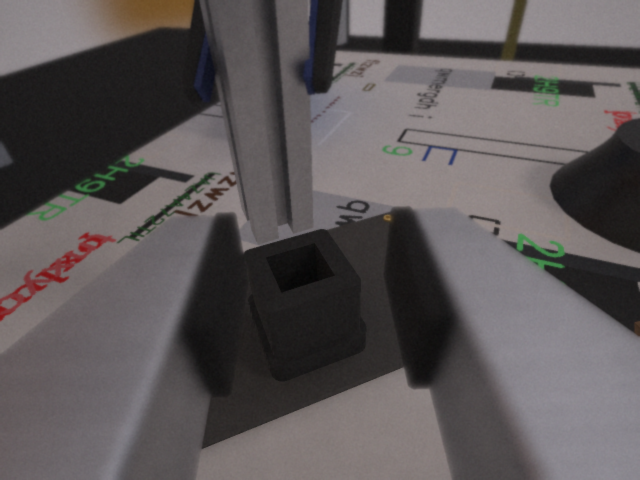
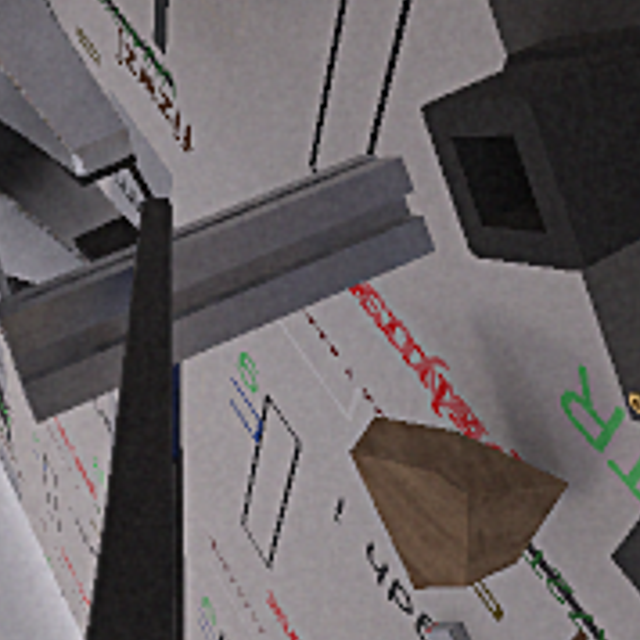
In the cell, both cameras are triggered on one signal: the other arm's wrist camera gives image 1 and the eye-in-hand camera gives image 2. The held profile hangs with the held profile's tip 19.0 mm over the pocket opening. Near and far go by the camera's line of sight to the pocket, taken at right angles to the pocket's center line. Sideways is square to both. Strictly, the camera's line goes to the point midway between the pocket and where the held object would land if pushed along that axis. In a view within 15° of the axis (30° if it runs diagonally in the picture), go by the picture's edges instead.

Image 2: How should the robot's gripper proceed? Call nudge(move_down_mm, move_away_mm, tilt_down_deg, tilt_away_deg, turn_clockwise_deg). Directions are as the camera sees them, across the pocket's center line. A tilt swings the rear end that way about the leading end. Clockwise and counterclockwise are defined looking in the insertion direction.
nudge(4.2, 1.8, 3, -8, 2)
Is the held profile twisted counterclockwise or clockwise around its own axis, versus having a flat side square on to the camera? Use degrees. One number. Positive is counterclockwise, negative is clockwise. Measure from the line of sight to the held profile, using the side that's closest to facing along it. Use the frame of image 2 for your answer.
-12.8
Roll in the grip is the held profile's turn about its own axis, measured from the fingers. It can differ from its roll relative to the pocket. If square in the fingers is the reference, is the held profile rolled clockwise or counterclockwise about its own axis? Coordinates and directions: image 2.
Counterclockwise
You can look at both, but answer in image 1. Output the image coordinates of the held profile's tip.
[276, 217]
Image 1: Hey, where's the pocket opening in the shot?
[299, 266]
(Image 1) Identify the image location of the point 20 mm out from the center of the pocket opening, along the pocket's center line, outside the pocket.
[292, 211]
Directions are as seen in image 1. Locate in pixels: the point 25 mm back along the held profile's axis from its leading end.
[266, 134]
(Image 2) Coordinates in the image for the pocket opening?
[497, 182]
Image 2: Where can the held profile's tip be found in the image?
[397, 200]
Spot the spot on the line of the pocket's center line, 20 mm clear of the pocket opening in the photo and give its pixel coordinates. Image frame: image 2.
[400, 230]
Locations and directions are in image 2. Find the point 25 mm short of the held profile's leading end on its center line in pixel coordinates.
[254, 260]
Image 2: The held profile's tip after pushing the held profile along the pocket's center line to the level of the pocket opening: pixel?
[490, 156]
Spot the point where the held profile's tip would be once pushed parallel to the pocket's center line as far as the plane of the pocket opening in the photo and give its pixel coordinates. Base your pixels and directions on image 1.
[284, 269]
